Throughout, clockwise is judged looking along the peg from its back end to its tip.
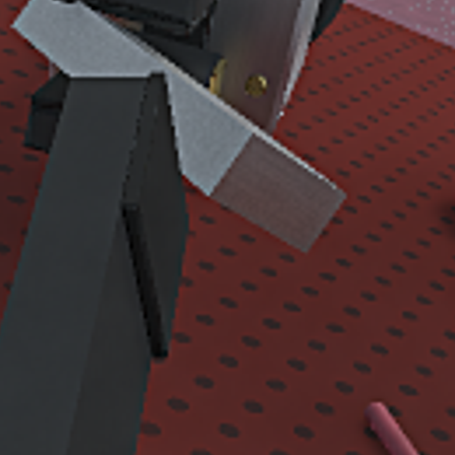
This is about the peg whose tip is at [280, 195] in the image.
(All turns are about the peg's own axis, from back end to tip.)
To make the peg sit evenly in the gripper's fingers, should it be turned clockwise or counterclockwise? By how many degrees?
clockwise, 26 degrees
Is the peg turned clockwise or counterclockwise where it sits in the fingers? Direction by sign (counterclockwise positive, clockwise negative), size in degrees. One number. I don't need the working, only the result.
26
